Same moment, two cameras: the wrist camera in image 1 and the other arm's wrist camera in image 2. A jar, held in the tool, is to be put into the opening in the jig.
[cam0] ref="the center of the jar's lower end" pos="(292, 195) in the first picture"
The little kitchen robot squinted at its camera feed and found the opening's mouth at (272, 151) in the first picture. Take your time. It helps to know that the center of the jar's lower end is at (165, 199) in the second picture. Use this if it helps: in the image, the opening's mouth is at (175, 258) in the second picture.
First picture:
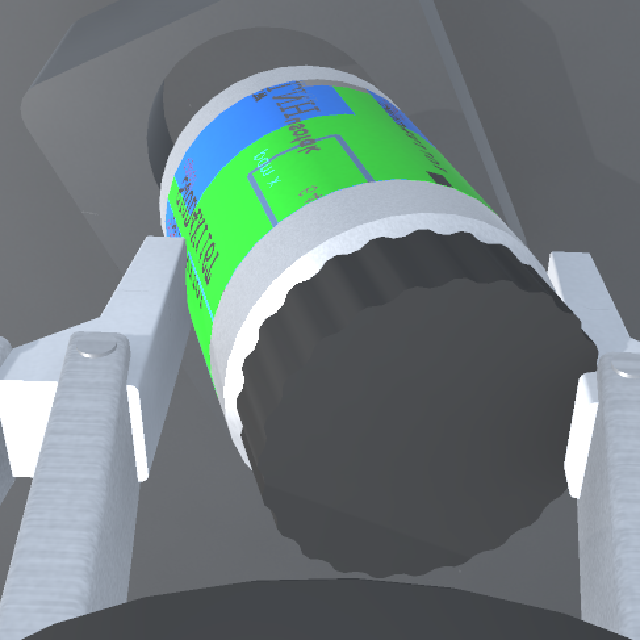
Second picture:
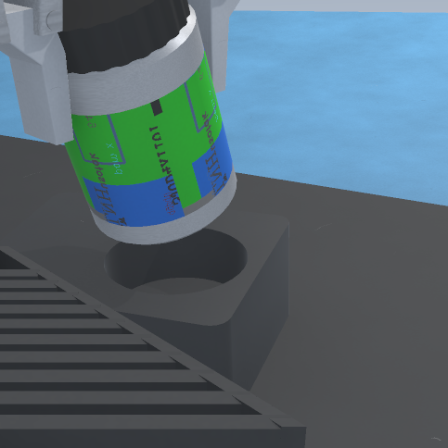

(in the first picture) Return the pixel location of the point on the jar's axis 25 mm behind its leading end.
(333, 263)
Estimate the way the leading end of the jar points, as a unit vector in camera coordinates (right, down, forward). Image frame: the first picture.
[-0.29, -0.55, 0.79]
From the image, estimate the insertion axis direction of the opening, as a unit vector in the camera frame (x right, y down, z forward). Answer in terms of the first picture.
[0.00, -0.59, 0.81]
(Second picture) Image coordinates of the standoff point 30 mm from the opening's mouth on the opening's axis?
(170, 172)
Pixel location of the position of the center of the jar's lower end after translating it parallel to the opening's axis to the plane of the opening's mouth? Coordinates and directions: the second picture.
(169, 266)
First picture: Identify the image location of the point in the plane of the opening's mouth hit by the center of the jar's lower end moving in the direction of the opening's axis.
(299, 138)
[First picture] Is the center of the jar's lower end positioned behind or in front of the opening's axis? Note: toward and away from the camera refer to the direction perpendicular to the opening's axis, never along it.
In front
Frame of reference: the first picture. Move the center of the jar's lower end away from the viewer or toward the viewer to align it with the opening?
Away
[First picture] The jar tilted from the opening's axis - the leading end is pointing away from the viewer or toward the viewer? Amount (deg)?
4° away
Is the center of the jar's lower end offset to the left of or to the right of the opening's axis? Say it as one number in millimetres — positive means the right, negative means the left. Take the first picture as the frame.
4.7
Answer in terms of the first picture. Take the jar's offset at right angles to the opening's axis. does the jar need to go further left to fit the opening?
yes
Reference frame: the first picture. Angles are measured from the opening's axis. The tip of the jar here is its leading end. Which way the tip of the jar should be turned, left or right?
It should be turned to the right.
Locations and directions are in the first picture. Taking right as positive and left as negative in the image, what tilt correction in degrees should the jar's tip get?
16°
